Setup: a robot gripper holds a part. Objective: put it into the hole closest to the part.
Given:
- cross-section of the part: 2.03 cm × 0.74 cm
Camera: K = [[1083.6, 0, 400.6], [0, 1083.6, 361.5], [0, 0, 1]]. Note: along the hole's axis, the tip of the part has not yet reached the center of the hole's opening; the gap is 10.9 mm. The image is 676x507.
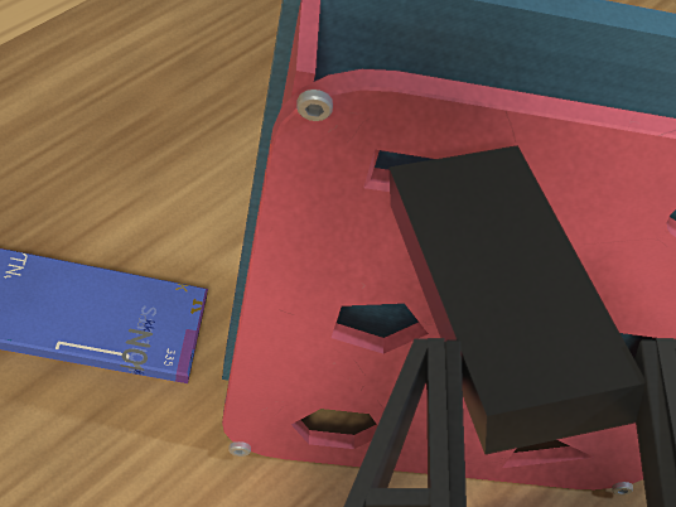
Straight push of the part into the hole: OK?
Not yet. Tilt the part's rear end 15° left and 13° farther from the camera, pivoting on its leading end. Twist it 13° clockwise, as seen from its rear end. Shift the part 3 mm left and 14 mm farther from the camera. Then guide it straight in.
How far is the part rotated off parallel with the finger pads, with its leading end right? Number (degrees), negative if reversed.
-14
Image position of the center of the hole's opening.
(435, 179)
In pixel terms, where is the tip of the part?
(453, 175)
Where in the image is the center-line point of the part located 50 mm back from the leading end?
(562, 414)
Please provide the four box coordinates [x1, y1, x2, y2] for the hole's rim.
[369, 154, 502, 203]
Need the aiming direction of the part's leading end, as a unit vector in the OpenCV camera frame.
[-0.24, -0.70, 0.67]
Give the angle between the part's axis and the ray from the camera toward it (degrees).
40°
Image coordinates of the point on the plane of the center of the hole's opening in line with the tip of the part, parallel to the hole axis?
(452, 122)
